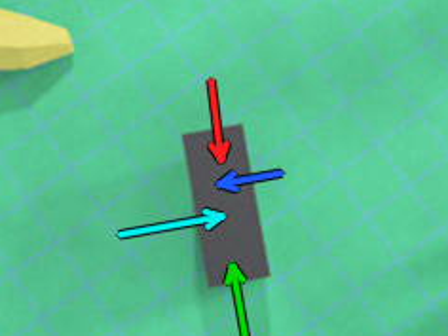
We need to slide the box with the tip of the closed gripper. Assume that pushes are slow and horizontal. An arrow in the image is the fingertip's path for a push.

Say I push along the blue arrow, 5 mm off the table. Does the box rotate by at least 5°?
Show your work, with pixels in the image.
The push goes from [280, 173] to [219, 184].
In the image, it goes mostly left.
The center of mass is at [227, 211]. Projected to the push's height, it's at [227, 216].
The push's line passes above the center of mass.
Pushing left, above the center of mass, turns it counterclockwise.
Answer: Yes
